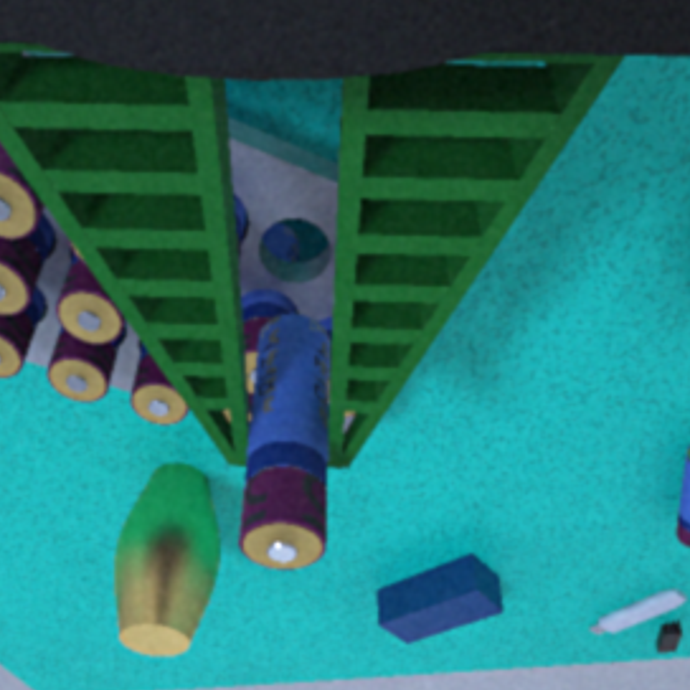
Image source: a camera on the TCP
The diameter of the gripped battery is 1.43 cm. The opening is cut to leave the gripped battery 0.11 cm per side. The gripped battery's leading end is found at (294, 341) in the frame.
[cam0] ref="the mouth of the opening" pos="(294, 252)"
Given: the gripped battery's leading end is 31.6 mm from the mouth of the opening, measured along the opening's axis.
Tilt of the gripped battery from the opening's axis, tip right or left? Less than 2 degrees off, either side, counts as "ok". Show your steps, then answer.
Tip at (294, 341)
50 mm back along its center line: (282, 547)
If it were straight, that would be at (282, 547)
The difference has a component of 0.0 px right
At about 6.15 px/mm, that's 0.0 / 6.15 = 0.0 mm
Its rear end leans asin(0.0 / 50) = 0° that way
Answer: ok

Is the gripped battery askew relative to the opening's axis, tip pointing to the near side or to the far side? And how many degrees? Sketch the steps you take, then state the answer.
Tip at (294, 341)
50 mm back along its center line: (282, 547)
If it were straight, that would be at (282, 547)
The difference has a component of 0.0 px to the far side
At about 3.45 px/mm, that's 0.0 / 3.45 = 0.0 mm
Its rear end leans asin(0.0 / 50) = 0° that way
Answer: 0 degrees
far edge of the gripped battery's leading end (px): (292, 368)
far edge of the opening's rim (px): (293, 283)
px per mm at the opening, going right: 4.4
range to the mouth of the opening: 17.8 cm
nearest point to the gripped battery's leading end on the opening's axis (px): (289, 345)
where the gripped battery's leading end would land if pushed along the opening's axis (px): (299, 248)
